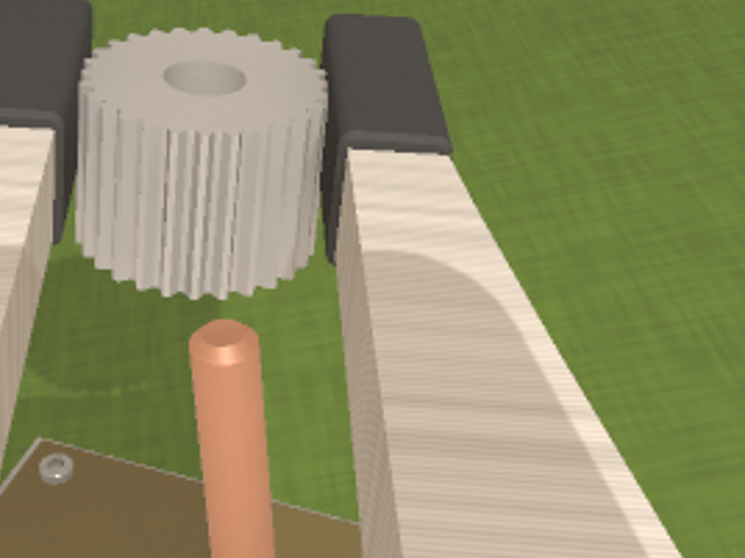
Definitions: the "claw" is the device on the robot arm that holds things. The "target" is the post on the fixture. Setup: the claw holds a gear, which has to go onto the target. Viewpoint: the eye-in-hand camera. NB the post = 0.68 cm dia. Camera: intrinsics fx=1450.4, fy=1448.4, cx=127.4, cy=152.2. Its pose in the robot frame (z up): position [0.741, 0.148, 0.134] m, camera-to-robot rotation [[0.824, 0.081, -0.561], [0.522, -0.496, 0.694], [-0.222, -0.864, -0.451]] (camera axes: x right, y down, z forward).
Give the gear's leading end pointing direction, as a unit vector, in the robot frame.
[-0.22, -0.13, -0.97]
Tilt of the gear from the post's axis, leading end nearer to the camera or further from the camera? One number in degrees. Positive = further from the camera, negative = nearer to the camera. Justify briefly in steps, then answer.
If it were straight, the gear would be seen about 56° from end-on
It's seen about 59° from end-on
Its back end leans 59 - 56 = 3° further from the camera, so its leading end points nearer to the camera
Answer: -3
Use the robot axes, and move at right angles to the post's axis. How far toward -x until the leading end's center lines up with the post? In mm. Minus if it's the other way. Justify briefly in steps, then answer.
Move to the right ≈ 1.7 mm, along [0.84, 0.53, -0.12]
Move further from the camera ≈ 1.8 mm, along [-0.53, 0.85, 0.06]
x: 1.7 × 0.84 + 1.8 × -0.53 = 0.5 mm
Answer: -0.5
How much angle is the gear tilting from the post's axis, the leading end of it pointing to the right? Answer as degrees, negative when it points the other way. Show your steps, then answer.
Leading end at [194, 232]
10 mm back along its center line: [201, 134]
If it were straight, that would be at [185, 137]
The difference has a component of 16.1 px to the right
At about 11.53 px/mm, that's 16.1 / 11.53 = 1.4 mm
Its back end leans asin(1.4 / 10) = 8° that way, so its leading end points to the left
Answer: -8
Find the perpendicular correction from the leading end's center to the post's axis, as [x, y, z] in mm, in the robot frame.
[0.5, 2.5, -0.1]
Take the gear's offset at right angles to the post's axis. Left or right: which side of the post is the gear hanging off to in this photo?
left
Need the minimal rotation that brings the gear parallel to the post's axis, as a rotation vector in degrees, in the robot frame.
[7, -5, -1]
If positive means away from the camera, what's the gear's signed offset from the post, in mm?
-1.8 mm
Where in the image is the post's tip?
[222, 332]
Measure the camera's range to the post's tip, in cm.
14.0 cm
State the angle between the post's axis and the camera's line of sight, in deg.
52
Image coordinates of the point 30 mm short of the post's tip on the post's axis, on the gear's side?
[197, 55]
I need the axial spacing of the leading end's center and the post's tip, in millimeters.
13.1
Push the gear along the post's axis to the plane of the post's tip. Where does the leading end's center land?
[205, 346]
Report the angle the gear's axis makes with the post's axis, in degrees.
9
